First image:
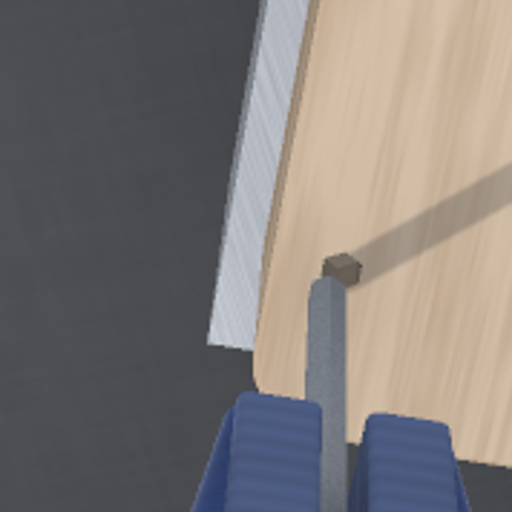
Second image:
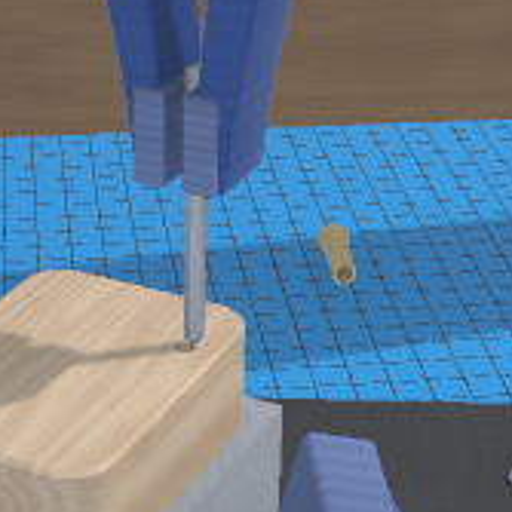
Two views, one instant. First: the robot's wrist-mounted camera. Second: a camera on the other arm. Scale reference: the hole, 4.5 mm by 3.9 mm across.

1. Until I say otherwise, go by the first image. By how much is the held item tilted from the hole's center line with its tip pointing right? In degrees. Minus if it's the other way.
0.0

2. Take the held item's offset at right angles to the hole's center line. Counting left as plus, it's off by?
1 mm

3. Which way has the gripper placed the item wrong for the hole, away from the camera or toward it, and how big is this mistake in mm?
Away from the camera, 2 mm.
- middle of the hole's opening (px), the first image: (341, 271)
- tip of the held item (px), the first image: (327, 291)
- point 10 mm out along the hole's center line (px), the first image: (341, 320)
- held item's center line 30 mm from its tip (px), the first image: (324, 461)
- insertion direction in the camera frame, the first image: [-0.02, -0.41, 0.91]
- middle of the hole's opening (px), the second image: (185, 347)
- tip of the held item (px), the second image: (194, 339)
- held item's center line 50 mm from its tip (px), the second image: (196, 106)
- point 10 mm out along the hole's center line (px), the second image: (185, 303)
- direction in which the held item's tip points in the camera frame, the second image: [0.02, 0.92, 0.39]
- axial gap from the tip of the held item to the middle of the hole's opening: 1 mm
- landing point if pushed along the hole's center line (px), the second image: (194, 344)
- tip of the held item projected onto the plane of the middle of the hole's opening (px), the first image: (327, 285)

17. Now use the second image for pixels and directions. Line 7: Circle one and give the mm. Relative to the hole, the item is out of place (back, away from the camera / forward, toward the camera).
Back, away from the camera, 1 mm
